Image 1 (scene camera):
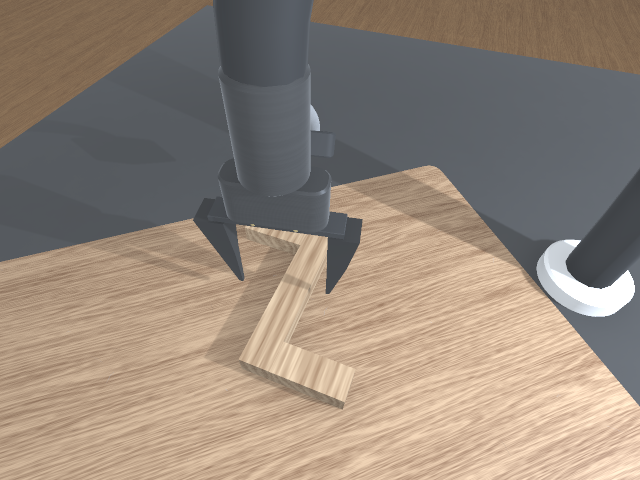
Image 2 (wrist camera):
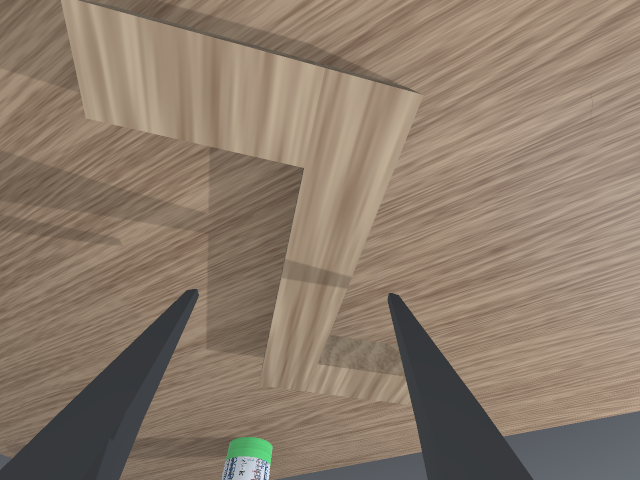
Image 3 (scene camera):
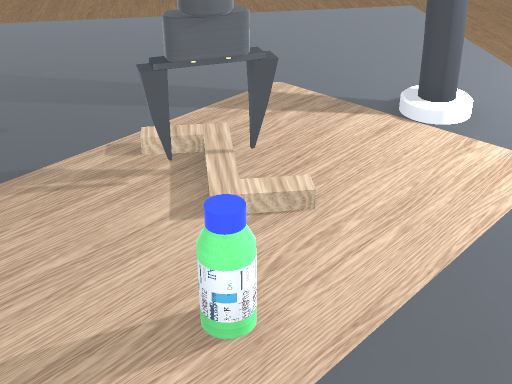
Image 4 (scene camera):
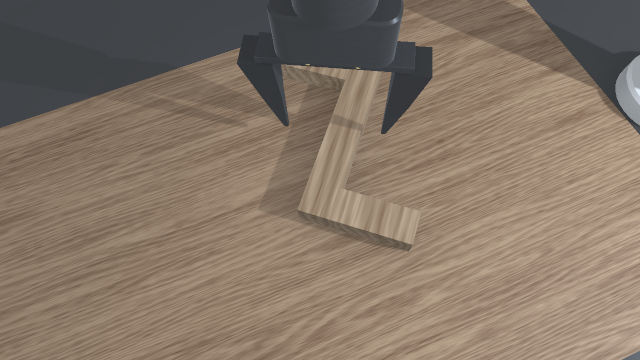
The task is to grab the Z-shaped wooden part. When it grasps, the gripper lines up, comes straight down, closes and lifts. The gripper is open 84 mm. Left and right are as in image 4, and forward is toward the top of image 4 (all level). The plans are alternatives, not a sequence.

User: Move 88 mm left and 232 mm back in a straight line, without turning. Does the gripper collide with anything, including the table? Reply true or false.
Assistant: false

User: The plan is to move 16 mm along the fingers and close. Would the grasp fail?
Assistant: No.

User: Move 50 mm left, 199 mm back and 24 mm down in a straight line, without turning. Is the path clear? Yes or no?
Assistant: No

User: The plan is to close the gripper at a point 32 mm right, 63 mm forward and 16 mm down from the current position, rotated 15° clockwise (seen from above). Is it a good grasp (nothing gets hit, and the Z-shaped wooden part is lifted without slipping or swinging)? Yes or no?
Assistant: No

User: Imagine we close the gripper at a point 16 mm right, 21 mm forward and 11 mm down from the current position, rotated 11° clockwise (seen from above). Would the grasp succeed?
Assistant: Yes

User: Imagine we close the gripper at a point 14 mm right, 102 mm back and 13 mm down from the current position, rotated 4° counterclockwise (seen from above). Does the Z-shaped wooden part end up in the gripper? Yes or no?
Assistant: No

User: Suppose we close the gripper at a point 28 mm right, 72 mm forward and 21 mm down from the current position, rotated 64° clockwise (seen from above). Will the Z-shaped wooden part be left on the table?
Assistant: Yes.

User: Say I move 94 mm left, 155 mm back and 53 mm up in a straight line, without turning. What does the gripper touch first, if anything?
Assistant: Nothing

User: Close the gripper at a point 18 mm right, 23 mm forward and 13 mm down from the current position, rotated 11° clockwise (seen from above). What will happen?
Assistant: It's held firmly, and lifts cleanly.

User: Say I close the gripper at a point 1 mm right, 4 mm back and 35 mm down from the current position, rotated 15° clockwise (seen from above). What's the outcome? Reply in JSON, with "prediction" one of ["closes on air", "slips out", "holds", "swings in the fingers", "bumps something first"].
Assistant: {"prediction": "bumps something first"}

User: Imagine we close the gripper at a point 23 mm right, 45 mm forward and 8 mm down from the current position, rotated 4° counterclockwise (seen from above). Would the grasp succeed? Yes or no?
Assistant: Yes

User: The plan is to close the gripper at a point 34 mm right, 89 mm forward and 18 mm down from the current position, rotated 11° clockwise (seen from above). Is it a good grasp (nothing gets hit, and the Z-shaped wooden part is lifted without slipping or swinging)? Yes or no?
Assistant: No

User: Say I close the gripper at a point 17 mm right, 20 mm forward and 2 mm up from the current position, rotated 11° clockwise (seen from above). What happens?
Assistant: The fingers miss it, and close on air.
